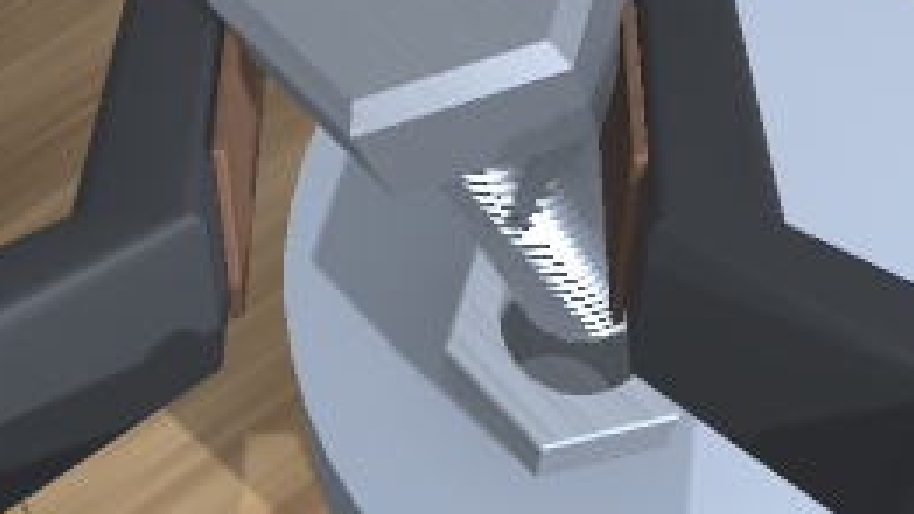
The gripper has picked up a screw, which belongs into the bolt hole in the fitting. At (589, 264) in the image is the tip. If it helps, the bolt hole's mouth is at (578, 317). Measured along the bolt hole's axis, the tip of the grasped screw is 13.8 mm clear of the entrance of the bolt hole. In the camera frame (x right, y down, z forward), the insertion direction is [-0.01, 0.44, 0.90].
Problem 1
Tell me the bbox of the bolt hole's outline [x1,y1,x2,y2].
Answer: [499, 242, 657, 394]
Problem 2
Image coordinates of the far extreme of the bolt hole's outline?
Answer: (596, 244)
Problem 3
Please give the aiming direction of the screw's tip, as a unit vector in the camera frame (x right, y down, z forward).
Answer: [0.22, 0.42, 0.88]
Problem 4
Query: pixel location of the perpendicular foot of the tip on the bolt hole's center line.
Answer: (589, 273)
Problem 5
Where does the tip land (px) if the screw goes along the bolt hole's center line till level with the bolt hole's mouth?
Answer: (578, 308)
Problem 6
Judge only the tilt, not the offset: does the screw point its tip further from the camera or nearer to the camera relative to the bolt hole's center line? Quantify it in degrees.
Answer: Further, 5°
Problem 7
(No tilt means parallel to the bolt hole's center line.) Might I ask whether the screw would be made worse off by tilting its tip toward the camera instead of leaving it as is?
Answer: No
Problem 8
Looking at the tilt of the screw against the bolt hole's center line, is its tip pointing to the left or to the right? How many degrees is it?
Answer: Right, 13°
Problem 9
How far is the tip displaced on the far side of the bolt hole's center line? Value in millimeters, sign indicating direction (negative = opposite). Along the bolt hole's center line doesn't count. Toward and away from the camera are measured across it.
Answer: 0.9
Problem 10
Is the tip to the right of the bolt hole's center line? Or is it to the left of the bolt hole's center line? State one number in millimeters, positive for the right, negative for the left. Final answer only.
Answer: -0.2
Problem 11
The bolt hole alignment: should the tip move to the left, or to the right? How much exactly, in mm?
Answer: Right, 0.2 mm
